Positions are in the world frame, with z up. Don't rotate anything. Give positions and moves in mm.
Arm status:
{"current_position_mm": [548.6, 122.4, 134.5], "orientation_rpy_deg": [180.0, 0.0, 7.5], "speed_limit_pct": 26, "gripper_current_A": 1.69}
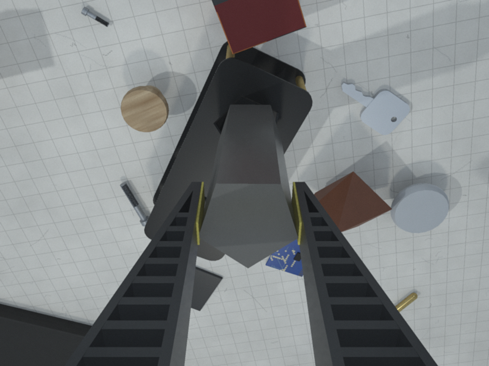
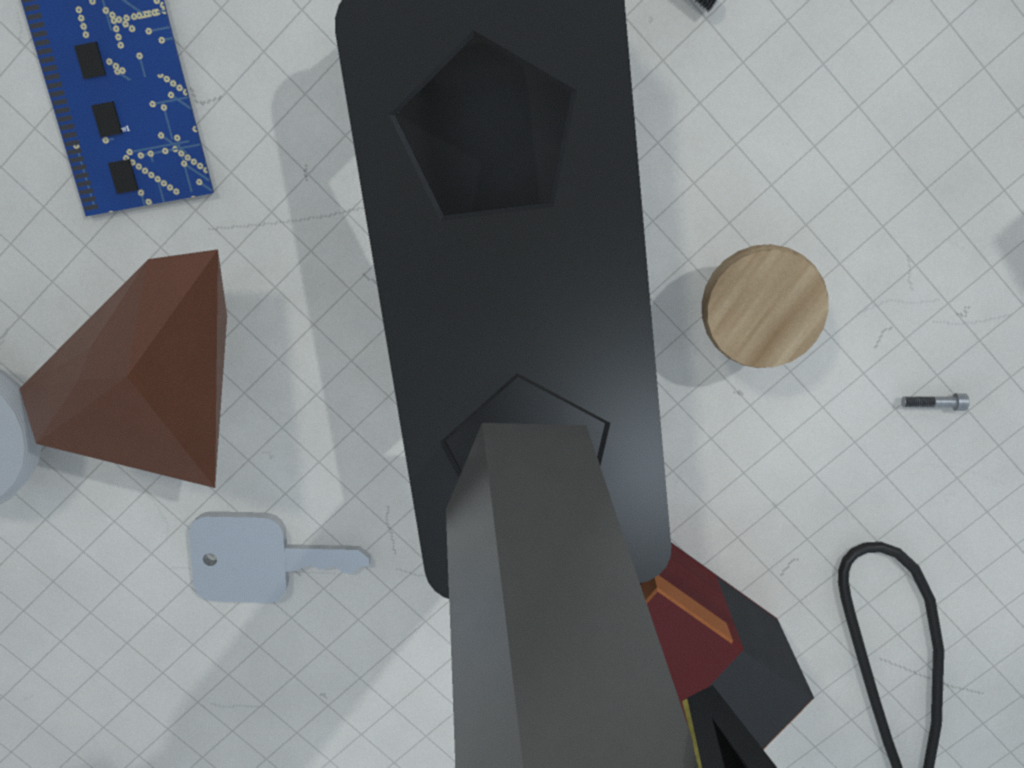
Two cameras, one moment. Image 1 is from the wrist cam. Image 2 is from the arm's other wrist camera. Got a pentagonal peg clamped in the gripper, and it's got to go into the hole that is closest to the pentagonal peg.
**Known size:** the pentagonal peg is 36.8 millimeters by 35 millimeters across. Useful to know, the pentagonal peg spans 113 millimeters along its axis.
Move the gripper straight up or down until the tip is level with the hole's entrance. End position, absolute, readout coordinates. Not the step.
[548.6, 122.4, 124.2]
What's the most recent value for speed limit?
26%
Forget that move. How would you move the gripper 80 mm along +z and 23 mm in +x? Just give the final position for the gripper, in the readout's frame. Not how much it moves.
[571.6, 122.4, 214.5]
